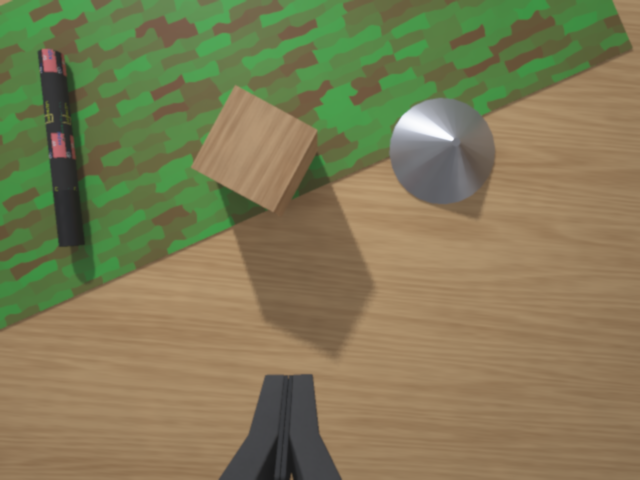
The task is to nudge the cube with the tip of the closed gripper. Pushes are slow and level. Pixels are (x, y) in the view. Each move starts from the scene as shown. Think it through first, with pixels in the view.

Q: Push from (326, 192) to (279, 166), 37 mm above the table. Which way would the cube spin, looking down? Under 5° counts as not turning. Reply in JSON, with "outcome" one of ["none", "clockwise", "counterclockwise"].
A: Center of mass: (261, 158)
The line of the push goes through the center of mass.
That leaves almost no lever to turn it.
Answer: {"outcome": "none"}

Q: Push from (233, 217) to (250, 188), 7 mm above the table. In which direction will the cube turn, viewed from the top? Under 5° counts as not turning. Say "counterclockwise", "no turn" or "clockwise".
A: Center of mass: (261, 158)
The line of the push goes through the center of mass.
That leaves almost no lever to turn it.
Answer: no turn
